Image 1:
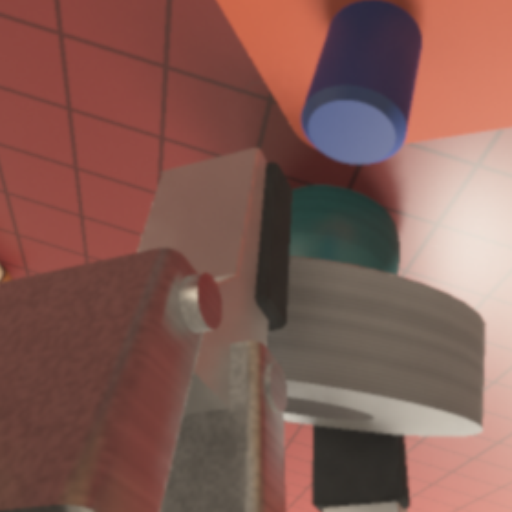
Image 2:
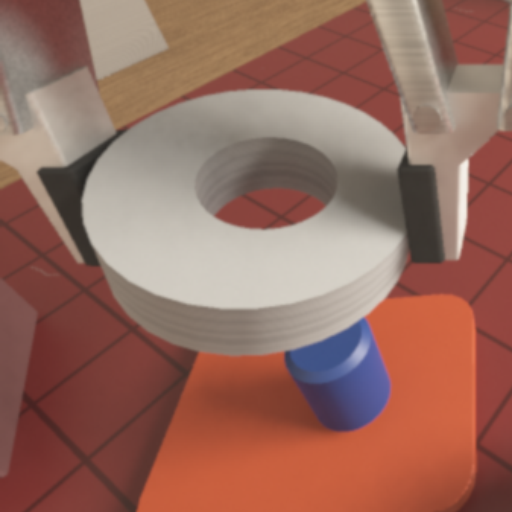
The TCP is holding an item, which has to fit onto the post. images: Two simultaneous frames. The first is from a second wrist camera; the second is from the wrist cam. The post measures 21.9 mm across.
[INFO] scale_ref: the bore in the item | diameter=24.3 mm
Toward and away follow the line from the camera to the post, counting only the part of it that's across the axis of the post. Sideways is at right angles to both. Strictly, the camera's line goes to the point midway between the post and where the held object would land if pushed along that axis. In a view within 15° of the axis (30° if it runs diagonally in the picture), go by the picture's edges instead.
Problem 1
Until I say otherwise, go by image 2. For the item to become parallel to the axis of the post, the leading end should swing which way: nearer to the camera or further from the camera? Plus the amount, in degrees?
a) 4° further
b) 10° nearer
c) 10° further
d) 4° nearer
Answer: b
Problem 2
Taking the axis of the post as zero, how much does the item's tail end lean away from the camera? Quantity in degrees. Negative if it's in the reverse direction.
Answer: -10
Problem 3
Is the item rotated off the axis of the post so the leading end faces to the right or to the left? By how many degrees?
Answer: left, 12°
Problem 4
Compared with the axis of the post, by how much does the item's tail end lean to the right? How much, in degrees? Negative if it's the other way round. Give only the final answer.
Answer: +12
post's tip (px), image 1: (351, 133)
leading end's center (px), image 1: (308, 311)
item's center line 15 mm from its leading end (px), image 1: (295, 405)
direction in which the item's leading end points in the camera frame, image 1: [0.14, -0.91, 0.39]
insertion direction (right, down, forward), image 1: [0.23, -0.77, 0.60]
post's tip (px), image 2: (326, 339)
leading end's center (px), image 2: (273, 230)
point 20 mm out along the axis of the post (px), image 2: (303, 293)
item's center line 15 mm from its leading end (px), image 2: (269, 180)
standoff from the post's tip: 41.5 mm
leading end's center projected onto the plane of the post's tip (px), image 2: (326, 338)
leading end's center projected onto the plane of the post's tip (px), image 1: (352, 133)
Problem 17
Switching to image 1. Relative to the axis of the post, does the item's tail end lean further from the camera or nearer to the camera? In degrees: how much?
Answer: further, 15°
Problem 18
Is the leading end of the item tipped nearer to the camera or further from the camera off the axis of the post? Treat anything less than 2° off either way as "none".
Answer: nearer
